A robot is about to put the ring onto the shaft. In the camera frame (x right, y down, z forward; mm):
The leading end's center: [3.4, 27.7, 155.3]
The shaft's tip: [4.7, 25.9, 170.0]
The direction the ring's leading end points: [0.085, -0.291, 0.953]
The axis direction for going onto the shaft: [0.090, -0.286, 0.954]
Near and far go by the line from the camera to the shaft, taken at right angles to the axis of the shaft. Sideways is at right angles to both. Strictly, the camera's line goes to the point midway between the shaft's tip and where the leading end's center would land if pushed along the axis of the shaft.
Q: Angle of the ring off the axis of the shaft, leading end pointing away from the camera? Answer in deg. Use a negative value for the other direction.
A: 0

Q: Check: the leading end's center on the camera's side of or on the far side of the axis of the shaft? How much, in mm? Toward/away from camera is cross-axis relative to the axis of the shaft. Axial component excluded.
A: camera's side, 2.4 mm

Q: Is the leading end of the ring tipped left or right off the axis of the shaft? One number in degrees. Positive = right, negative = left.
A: 0
